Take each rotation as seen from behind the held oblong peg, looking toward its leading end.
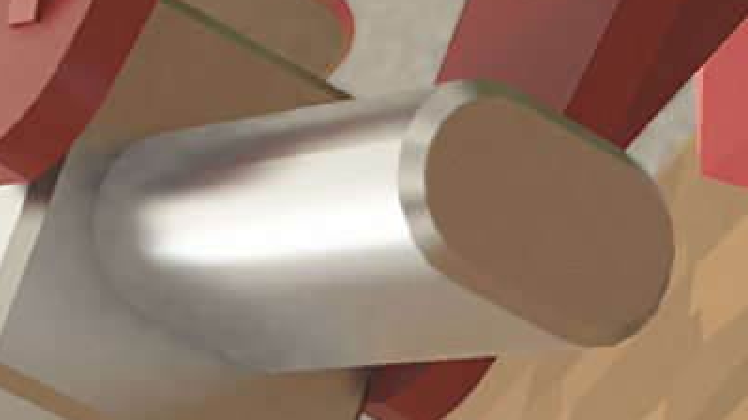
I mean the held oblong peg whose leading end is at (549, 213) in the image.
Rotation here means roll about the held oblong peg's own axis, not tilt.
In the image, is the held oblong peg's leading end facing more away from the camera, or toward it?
Toward

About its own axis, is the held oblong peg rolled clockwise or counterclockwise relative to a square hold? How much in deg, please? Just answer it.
5° clockwise
